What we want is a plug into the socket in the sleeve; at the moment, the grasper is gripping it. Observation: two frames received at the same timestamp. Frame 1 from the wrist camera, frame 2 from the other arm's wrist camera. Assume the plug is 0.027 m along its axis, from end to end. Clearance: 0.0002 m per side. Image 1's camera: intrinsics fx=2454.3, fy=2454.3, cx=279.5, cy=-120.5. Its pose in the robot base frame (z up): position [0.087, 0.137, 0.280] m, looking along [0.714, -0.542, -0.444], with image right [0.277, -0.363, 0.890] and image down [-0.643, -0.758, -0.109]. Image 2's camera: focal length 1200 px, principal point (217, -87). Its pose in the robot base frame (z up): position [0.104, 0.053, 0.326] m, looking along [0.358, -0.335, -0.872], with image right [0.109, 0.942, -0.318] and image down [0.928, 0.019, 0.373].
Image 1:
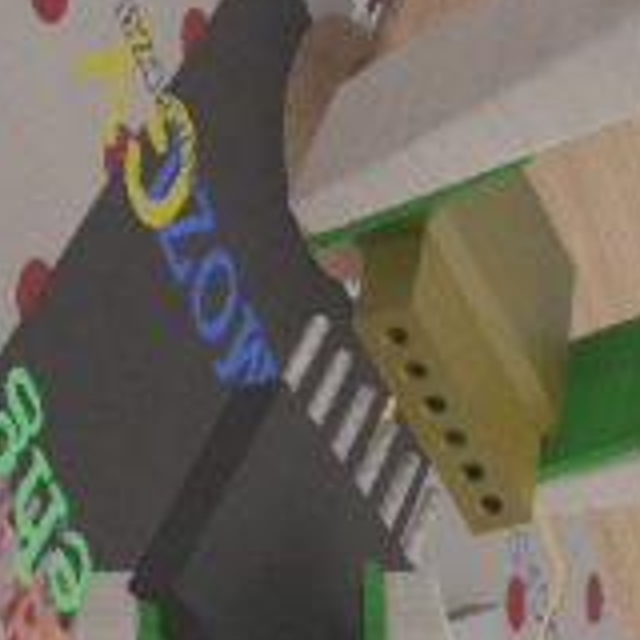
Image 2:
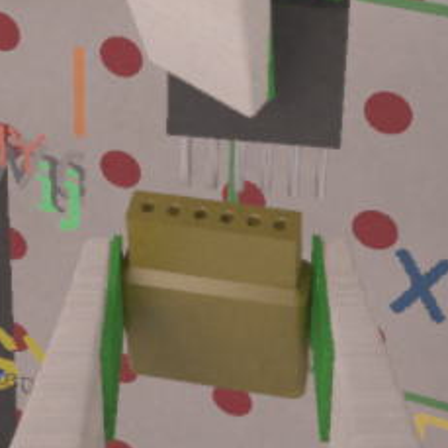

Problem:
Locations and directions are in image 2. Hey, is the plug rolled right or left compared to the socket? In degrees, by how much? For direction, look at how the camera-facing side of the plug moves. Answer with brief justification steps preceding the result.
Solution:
Across its leading end, its midline runs from (182, 184) to (323, 196)
Matched to the socket, that would run from (183, 181) to (323, 199)
So it's rolled about 4° right
Answer: 4° right
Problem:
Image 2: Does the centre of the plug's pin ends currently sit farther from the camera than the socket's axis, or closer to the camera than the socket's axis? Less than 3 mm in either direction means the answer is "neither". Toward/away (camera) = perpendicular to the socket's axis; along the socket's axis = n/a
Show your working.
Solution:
Image 2: leading end at (252, 190), socket at (213, 215)
Image 1: leading end at (378, 408), socket at (443, 423)
Let g be the gap along the axis, d the offset away from image 2's camera, and s the offset to the right in image 2
s ≈ 5.1 mm
In image 2 it looks 2.9 mm out along the axis: 0.68 g + 0.74 d - 0.02 s = 2.9
In image 1 it looks -4.9 mm across the axis (right is positive): -0.73 d - 0.68 s = -4.9
Solving: g = 2.3 mm, d = 2.0 mm
Answer: neither
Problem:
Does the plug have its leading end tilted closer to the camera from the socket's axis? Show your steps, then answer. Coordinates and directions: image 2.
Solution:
If it were straight, the plug would be seen about 44° from end-on
It's seen about 58° from end-on
Its tail end leans 58 - 44 = 14° farther from the camera, so its leading end points closer to the camera
Answer: yes
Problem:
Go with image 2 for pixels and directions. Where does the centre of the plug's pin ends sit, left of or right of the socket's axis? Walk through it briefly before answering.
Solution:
Leading end at (252, 190), socket at (213, 215)
Gap along the axis ≈ 2.3 mm
Pushed straight in, it lands at (252, 202)
Its miss has a component of 39.0 px right
Scale that way ≈ 7.67 px/mm
Offset = 39.0 / 7.67 = 5.1 mm
Answer: right
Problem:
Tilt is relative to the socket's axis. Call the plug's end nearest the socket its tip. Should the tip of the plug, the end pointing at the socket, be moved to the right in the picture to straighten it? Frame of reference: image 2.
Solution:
Yes
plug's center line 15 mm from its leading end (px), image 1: (303, 562)
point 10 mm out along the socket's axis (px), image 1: (428, 518)
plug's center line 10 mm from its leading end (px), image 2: (254, 121)
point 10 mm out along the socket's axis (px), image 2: (211, 159)
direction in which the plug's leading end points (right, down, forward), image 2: [-0.02, 0.94, 0.34]
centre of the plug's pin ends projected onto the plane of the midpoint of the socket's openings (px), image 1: (382, 388)
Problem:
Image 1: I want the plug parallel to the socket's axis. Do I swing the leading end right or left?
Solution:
left
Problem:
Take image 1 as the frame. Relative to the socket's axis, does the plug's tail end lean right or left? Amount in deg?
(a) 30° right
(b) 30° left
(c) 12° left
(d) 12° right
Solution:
c
